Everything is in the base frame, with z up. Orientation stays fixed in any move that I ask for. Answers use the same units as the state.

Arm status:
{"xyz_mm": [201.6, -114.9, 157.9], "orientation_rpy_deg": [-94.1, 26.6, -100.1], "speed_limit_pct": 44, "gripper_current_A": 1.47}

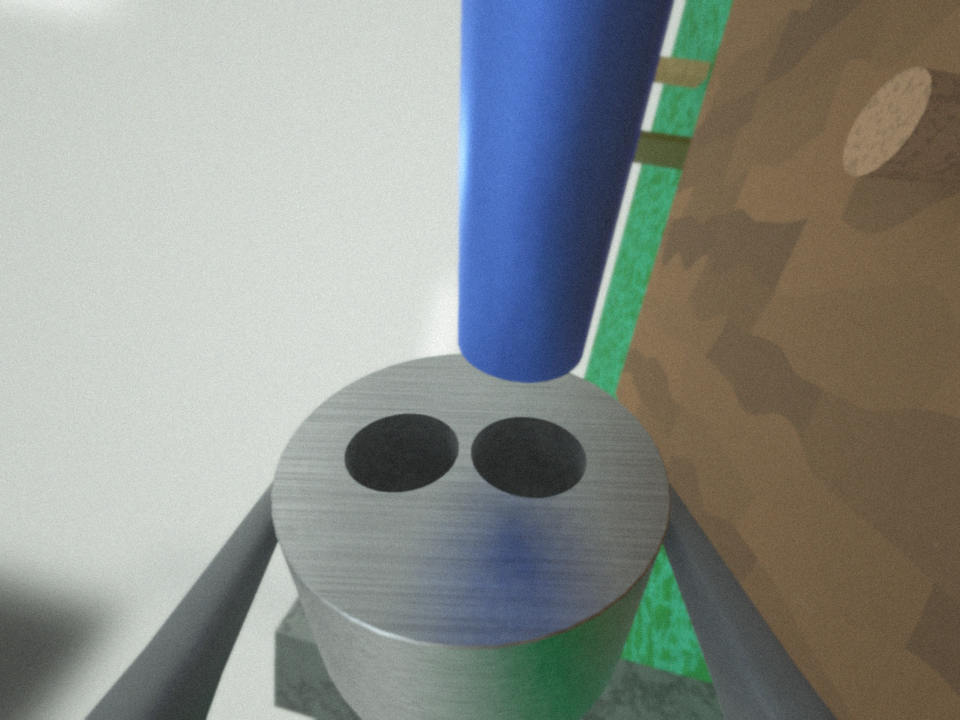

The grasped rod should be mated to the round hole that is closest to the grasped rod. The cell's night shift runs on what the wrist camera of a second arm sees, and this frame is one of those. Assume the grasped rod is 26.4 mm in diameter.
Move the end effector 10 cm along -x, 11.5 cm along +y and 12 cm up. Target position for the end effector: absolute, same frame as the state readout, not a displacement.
[101.6, 0.1, 277.9]
